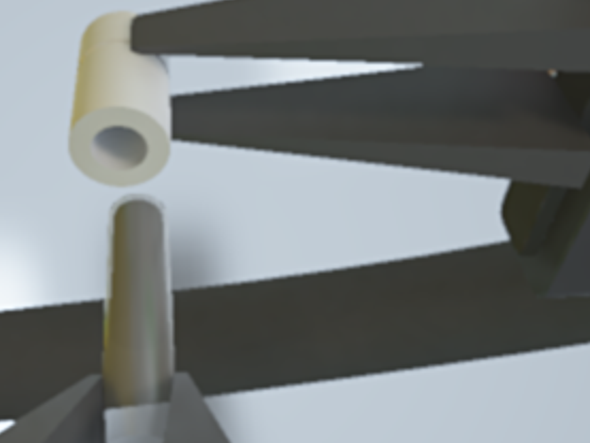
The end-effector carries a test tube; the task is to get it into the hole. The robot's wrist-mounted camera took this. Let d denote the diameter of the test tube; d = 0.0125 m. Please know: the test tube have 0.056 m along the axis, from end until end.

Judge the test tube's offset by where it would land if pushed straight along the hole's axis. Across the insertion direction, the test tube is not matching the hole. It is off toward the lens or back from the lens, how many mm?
Toward the lens, 4.7 mm.

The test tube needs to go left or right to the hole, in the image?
Left

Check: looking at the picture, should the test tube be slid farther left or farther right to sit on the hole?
Farther left
